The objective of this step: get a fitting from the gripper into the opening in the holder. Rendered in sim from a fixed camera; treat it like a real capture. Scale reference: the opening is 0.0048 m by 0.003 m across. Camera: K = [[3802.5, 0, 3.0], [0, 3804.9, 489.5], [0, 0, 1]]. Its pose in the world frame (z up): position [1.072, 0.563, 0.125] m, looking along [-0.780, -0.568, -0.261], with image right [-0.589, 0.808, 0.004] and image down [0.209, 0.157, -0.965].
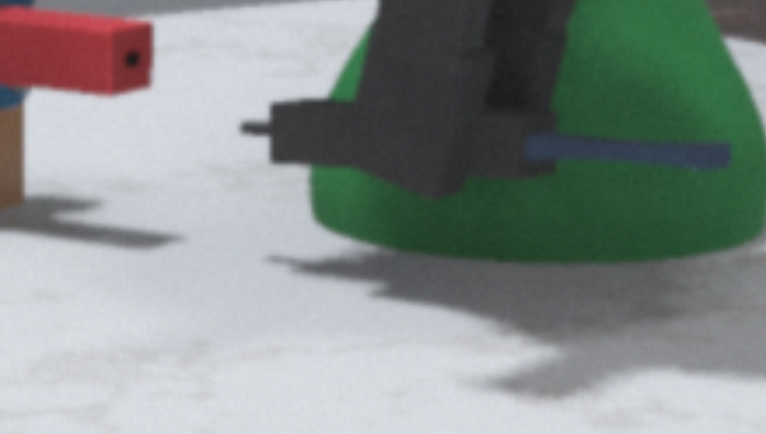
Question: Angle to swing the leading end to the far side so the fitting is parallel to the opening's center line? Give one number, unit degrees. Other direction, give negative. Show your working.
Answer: Leading end at (245, 127)
50 mm back along its center line: (524, 144)
If it were straight, that would be at (519, 160)
The difference has a component of 2.6 px to the far side
At about 3.05 px/mm, that's 2.6 / 3.05 = 0.9 mm
Its tail end leans asin(0.9 / 50) = 1° that way, so its leading end points to the near side
=> +1
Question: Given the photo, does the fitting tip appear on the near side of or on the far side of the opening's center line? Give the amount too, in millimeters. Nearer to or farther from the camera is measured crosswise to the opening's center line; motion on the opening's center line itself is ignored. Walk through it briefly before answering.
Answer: Leading end at (245, 127), opening at (132, 59)
Gap along the axis ≈ 21.3 mm
Pushed straight in, it lands at (136, 114)
Its miss has a component of 10.3 px to the far side
Scale that way ≈ 3.37 px/mm
Offset = 10.3 / 3.37 = 3.1 mm
=> Far side, 3.1 mm
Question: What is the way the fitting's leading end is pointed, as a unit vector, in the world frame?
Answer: [0.03, -1.00, -0.05]
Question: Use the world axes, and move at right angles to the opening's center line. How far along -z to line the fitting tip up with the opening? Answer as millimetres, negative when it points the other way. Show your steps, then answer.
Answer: Move toward the bottom of the picture ≈ -8.8 mm, along [0.19, 0.00, -0.98]
Move to the far side ≈ -3.1 mm, along [-0.98, 0.00, -0.19]
z: -8.8 × -0.98 + -3.1 × -0.19 = 9.2 mm
=> -9.2
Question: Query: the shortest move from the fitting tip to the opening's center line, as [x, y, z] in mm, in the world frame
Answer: [1.3, 0.0, 9.2]
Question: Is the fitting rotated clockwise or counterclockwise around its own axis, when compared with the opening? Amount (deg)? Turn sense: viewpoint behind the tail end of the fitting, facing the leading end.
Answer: Can't tell exactly from this view: somewhere between 25 deg clockwise and 32 deg counterclockwise. A closer look or another angle would help.
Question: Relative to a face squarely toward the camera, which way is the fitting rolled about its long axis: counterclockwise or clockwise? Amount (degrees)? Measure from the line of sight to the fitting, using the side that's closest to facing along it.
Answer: Can't tell exactly from this view: somewhere between 14 deg clockwise and 43 deg counterclockwise. A closer look or another angle would help.
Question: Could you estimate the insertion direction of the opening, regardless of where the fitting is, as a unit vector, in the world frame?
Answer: [0.00, -1.00, 0.00]
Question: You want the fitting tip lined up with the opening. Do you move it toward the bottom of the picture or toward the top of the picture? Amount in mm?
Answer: Up, 8.8 mm
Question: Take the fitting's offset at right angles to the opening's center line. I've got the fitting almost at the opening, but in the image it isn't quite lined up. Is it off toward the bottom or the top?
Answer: bottom
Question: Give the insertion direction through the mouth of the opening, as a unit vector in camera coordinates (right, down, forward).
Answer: [-0.81, -0.16, 0.57]
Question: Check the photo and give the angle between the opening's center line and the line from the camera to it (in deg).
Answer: 56 deg
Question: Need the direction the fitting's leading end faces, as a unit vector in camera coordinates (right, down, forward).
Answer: [-0.82, -0.11, 0.56]
